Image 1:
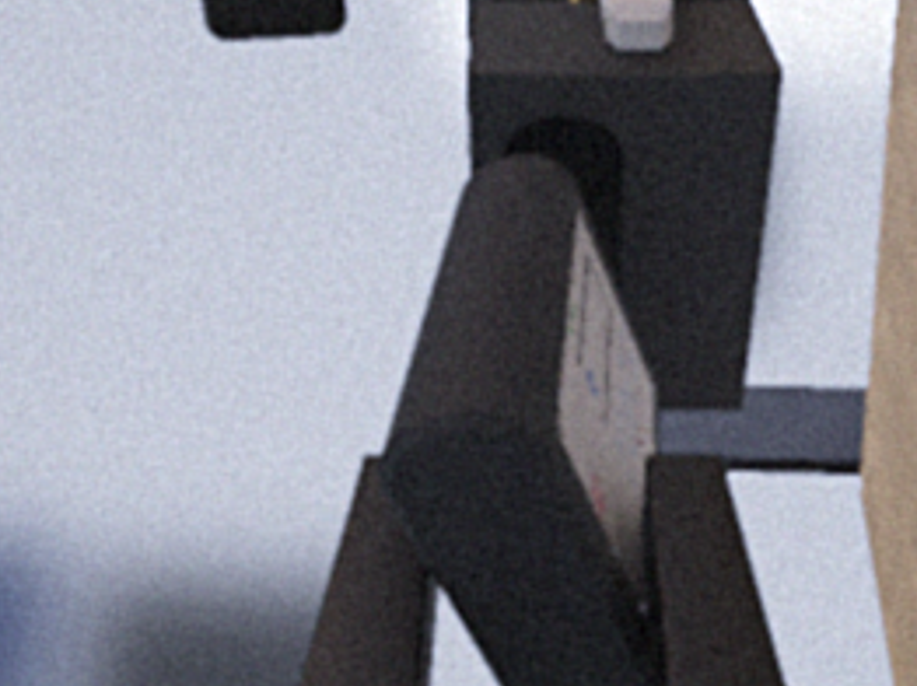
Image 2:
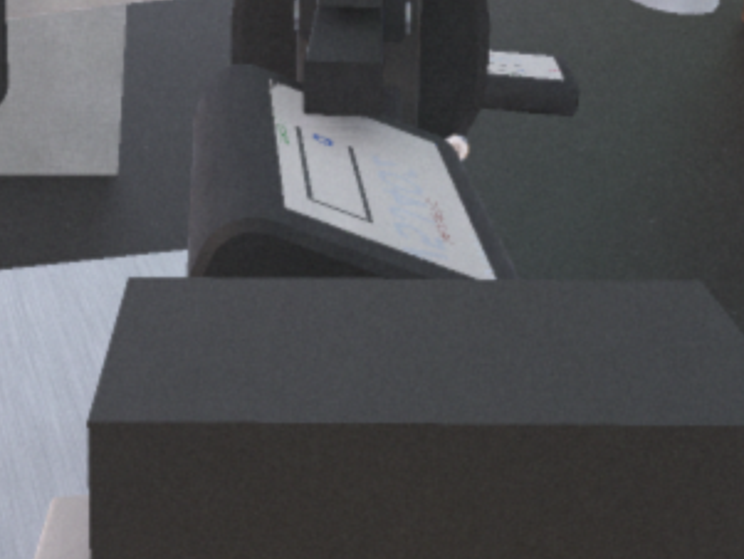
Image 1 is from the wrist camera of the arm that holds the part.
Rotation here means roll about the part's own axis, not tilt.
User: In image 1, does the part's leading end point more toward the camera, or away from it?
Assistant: away
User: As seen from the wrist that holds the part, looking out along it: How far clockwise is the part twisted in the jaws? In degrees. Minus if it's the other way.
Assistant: -22
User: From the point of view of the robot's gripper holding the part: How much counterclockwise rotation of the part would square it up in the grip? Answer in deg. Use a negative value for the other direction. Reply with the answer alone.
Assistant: -22
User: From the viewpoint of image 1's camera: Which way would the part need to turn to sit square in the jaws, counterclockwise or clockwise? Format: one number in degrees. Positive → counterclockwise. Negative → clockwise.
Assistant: -22
